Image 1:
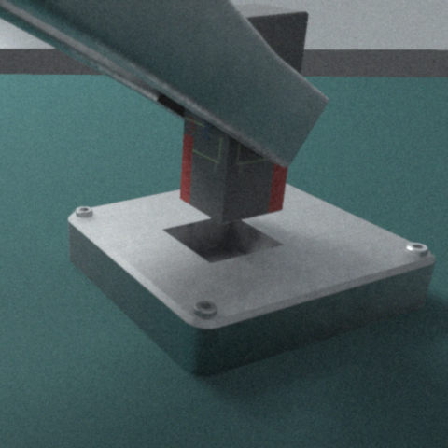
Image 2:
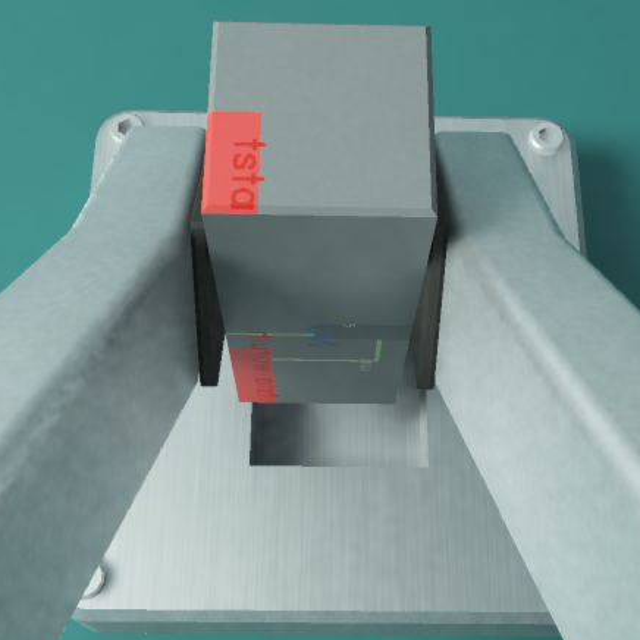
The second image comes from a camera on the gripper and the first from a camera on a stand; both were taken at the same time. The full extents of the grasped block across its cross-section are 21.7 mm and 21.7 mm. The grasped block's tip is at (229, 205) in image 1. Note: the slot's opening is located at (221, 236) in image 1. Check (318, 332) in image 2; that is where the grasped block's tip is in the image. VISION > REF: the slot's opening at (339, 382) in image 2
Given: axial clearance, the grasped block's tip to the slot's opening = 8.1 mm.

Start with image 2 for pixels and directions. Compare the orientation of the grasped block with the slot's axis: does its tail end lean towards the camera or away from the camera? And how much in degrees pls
0 deg
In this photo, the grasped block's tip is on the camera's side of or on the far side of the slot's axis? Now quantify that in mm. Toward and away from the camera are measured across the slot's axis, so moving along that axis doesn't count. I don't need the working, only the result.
4.5 mm to the far side
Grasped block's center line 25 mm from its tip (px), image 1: (237, 124)
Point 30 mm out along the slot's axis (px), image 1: (230, 140)
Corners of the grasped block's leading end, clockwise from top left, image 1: (182, 200), (236, 189), (279, 211), (221, 224)
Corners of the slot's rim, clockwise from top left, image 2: (255, 301), (423, 304), (428, 467), (249, 465)
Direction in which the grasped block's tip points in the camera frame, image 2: [-0.03, 0.38, 0.92]
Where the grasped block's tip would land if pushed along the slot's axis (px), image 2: (317, 353)
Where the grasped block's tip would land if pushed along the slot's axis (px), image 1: (227, 229)
